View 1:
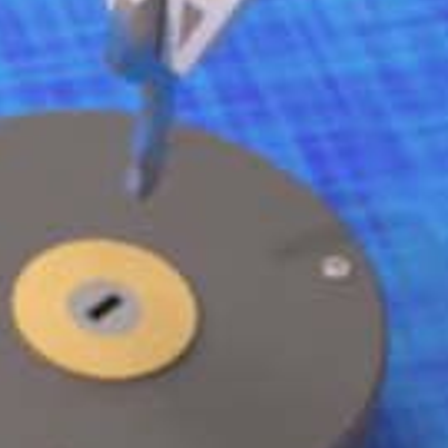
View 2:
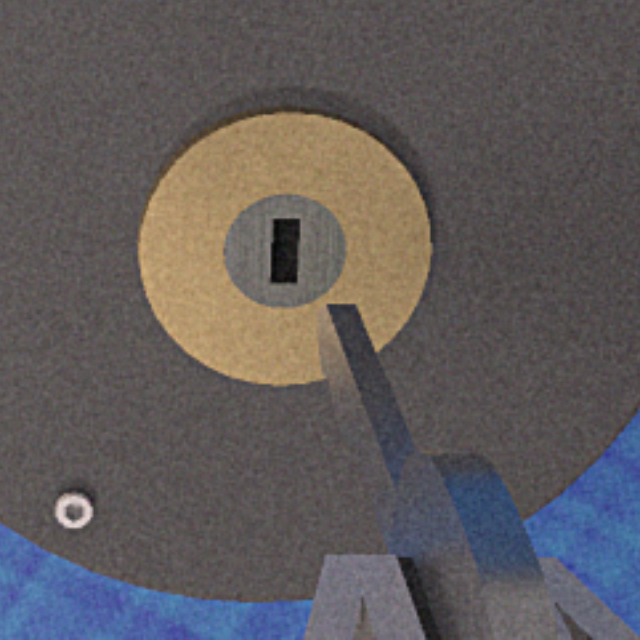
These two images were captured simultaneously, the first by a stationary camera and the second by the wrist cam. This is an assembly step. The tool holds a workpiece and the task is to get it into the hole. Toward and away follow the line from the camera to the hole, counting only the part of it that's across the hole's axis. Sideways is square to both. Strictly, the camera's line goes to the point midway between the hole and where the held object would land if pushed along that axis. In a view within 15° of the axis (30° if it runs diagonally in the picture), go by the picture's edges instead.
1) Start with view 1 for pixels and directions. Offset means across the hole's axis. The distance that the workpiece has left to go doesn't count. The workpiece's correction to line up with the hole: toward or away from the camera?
Toward

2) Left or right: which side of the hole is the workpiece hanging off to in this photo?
right
